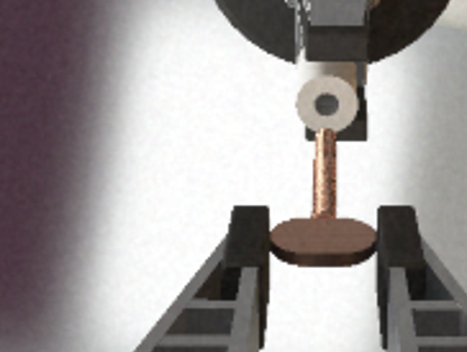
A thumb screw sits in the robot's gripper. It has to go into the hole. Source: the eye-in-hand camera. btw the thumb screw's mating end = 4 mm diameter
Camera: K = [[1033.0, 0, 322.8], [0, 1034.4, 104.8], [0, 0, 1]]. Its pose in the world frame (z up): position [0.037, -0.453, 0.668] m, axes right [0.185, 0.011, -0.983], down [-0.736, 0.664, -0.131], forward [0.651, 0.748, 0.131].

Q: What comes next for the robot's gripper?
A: It's lined up and straight, so slide it straight in.
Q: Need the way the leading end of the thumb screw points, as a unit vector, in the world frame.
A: [0.88, 0.44, 0.16]
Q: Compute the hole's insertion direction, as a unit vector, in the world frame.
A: [0.88, 0.44, 0.17]
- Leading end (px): [325, 137]
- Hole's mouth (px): [326, 104]
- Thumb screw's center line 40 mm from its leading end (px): [323, 252]
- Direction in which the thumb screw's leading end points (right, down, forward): [0.01, -0.38, 0.93]
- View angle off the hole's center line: 22°
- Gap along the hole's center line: 15.6 mm
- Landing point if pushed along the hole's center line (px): [325, 103]
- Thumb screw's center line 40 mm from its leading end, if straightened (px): [326, 253]
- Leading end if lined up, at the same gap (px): [326, 138]
